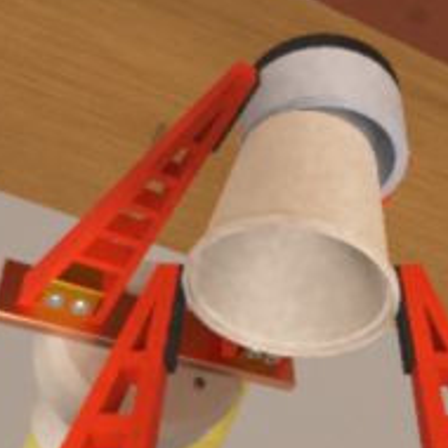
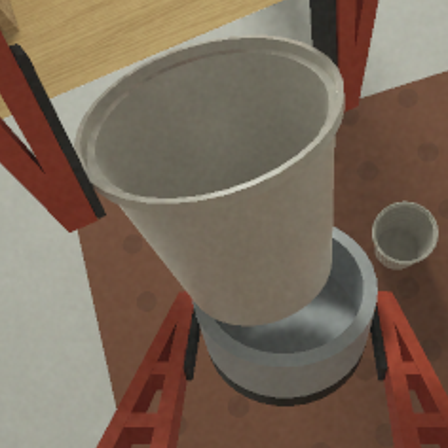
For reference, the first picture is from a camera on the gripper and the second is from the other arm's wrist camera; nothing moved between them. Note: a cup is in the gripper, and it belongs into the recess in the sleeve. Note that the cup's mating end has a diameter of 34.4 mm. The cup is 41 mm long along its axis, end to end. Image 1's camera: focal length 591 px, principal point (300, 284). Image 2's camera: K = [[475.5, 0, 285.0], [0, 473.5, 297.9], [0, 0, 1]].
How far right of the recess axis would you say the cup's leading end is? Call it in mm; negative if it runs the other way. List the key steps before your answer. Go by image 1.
Leading end at (307, 168), recess at (322, 163)
Gap along the axis ≈ 6.1 mm
Pushed straight in, it lands at (307, 151)
Its miss has a component of 15.1 px left
Scale that way ≈ 3.85 px/mm
Offset = 15.1 / 3.85 = 3.9 mm
=> -3.9
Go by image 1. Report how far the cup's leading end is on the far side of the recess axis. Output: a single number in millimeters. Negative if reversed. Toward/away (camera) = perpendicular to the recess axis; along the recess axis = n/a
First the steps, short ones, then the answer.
Image 1: leading end at (307, 168), recess at (322, 163)
Image 2: leading end at (258, 263), recess at (284, 283)
Let g be the gap along the axis, d the offset away from image 1's camera, and s the offset to the right in image 1
s ≈ -3.9 mm
In image 1 it looks 1.1 mm out along the axis: 0.72 g + 0.69 d + 0.01 s = 1.1
In image 2 it looks 4.9 mm out along the axis: 0.58 g - 0.67 d + 0.47 s = 4.9
Solving: g = 6.1 mm, d = -4.7 mm
=> -4.7
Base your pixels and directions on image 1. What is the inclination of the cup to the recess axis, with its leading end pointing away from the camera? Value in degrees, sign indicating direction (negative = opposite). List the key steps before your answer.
Leading end at (307, 168)
30 mm back along its center line: (295, 258)
If it were straight, that would be at (309, 267)
The difference has a component of 8.3 px towards the camera
At about 2.56 px/mm, that's 8.3 / 2.56 = 3.2 mm
Its back end leans asin(3.2 / 30) = 6° that way, so its leading end points away from the camera
=> 6
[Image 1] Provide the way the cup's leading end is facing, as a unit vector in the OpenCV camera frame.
[0.10, -0.78, 0.62]
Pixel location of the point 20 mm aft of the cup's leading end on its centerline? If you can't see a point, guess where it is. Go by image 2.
(237, 200)
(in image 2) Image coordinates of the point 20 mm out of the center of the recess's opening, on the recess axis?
(282, 227)
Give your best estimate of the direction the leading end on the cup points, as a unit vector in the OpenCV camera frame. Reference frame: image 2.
[0.16, 0.57, 0.81]
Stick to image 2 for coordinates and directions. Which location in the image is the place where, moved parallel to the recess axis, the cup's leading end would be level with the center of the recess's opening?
(260, 278)
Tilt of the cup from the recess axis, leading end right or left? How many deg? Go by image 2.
8 degrees right
